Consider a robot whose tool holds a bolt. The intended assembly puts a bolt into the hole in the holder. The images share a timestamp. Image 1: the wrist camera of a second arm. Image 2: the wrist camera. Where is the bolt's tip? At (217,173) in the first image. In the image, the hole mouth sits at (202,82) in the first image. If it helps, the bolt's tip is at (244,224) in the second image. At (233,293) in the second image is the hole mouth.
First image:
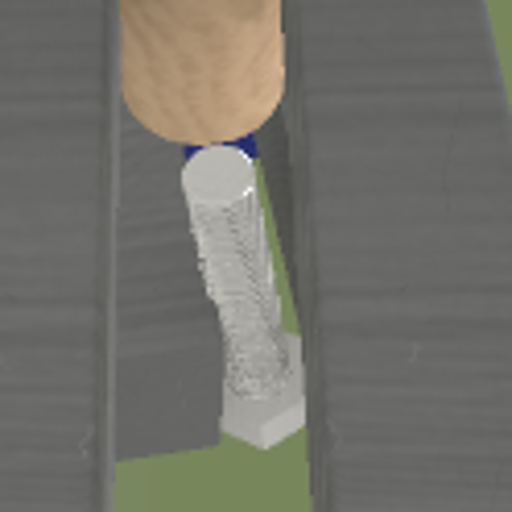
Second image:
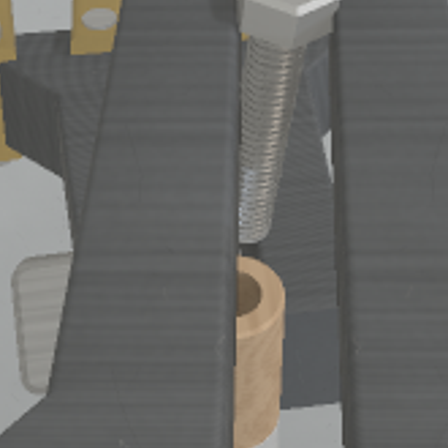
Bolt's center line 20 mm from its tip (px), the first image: (249,329)
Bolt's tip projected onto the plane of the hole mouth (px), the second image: (242,298)
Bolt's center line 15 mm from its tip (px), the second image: (265,109)
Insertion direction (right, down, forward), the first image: [-0.01, -0.68, -0.73]
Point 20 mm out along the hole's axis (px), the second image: (235,150)
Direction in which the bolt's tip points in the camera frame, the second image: [-0.13, 0.77, 0.63]
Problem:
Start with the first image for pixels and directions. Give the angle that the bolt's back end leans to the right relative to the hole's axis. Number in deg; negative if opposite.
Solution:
+6.1
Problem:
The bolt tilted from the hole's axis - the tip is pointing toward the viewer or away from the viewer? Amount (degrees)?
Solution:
0.8° toward
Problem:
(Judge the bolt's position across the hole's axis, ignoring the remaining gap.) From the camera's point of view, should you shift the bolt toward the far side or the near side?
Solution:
The near side
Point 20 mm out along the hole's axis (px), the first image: (206,260)
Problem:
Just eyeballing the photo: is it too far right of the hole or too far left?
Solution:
It's too far right.
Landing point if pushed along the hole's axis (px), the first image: (215,73)
